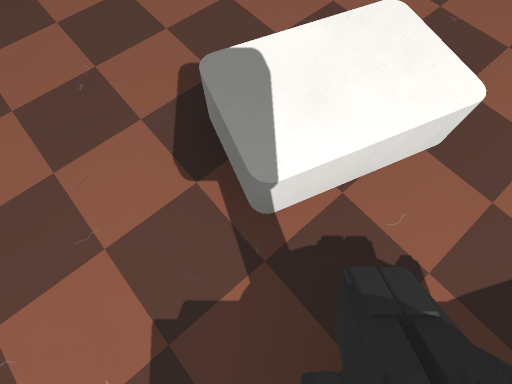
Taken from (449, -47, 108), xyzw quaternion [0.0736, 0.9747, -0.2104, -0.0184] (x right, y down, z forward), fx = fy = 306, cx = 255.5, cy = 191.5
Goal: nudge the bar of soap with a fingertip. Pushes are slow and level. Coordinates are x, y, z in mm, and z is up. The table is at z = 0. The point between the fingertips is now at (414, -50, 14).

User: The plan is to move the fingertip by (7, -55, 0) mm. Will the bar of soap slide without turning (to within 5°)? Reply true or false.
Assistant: false

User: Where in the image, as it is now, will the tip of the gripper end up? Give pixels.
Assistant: (305, 145)

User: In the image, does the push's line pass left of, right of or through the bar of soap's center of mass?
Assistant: Left of it
